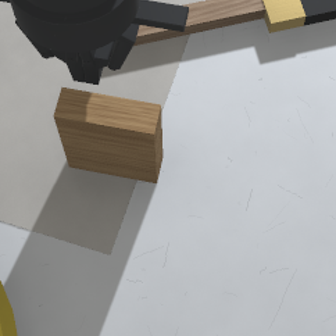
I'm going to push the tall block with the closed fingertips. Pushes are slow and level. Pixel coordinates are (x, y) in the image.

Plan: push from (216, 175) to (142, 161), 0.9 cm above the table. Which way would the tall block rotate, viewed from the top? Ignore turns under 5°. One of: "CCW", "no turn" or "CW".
no turn
